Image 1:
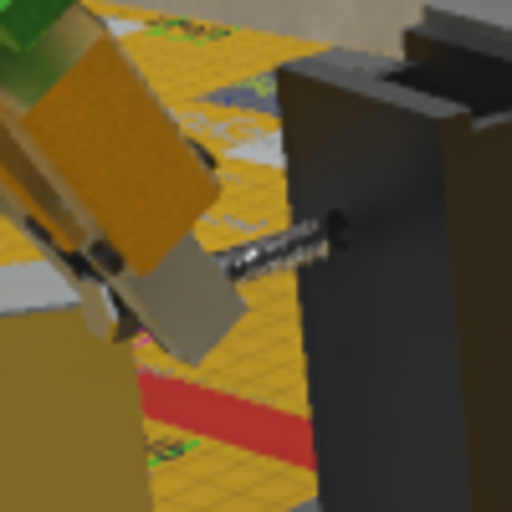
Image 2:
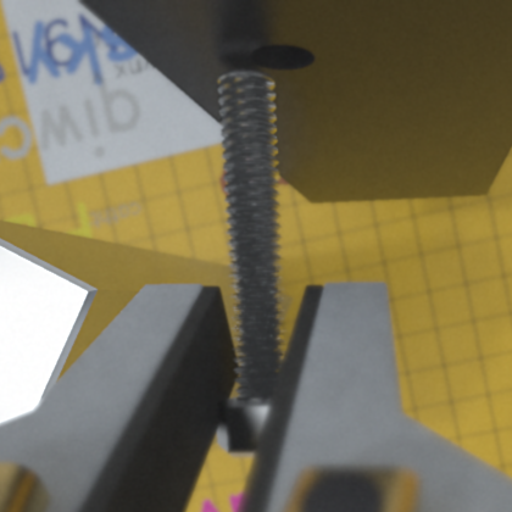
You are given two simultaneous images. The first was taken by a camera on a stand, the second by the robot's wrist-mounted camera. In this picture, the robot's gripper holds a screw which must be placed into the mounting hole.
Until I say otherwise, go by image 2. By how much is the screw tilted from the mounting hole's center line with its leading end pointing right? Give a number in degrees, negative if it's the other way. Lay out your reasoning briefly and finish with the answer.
Leading end at (246, 78)
20 mm back along its center line: (258, 309)
If it were straight, that would be at (258, 309)
The difference has a component of 0.0 px right
At about 11.31 px/mm, that's 0.0 / 11.31 = 0.0 mm
Its tail end leans asin(0.0 / 20) = 0° that way
So: 0
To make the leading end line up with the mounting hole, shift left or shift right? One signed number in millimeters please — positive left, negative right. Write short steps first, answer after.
Leading end at (246, 78), mounting hole at (282, 57)
Gap along the axis ≈ 0.8 mm
Pushed straight in, it lands at (245, 69)
Its miss has a component of 37.7 px left
Scale that way ≈ 11.95 px/mm
Offset = 37.7 / 11.95 = 3.2 mm
So: -3.2
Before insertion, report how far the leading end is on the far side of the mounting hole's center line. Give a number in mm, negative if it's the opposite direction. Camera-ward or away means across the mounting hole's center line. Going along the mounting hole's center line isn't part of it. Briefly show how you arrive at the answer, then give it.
Image 2: leading end at (246, 78), mounting hole at (282, 57)
Image 1: leading end at (318, 239), mounting hole at (338, 229)
Let g be the gap along the axis, d the offset away from image 2's camera, and s the offset to the right in image 2
s ≈ -3.2 mm
In image 2 it looks 1.7 mm out along the axis: 0.93 g + 0.36 d + 0.01 s = 1.7
In image 1 it looks 0.4 mm across the axis (down is positive): 0.8 d + 0.59 s = 0.4
Solving: g = 0.8 mm, d = 2.9 mm
So: 2.9
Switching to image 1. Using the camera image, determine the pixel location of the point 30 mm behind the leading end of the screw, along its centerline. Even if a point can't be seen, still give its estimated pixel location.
(114, 304)
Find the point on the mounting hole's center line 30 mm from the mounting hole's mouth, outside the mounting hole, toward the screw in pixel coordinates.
(134, 295)
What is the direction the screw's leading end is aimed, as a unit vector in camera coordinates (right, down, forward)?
[0.82, -0.28, 0.50]
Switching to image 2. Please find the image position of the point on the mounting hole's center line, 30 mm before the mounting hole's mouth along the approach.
(299, 413)
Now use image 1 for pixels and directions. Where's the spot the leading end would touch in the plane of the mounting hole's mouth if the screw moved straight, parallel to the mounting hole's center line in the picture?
(323, 237)
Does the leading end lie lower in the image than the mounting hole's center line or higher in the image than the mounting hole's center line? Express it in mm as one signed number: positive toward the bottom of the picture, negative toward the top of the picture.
0.4
